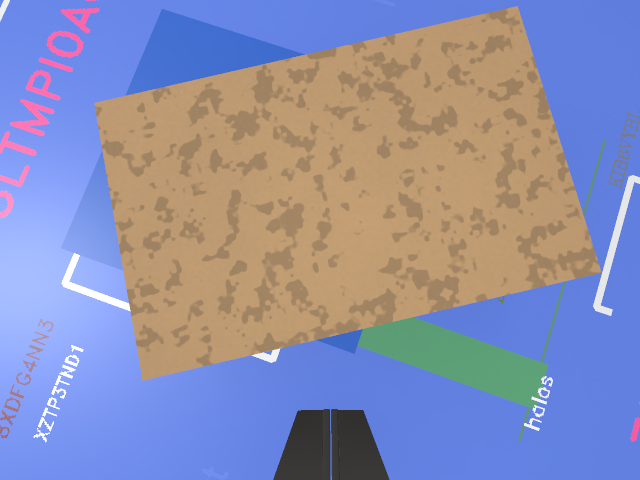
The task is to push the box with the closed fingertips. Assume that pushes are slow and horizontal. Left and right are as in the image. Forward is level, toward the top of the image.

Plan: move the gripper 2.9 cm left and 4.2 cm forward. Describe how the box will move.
It slides, and turns clockwise by about 35° (seen from above).

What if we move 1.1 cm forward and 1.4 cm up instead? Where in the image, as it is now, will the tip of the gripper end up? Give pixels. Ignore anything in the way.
(330, 373)
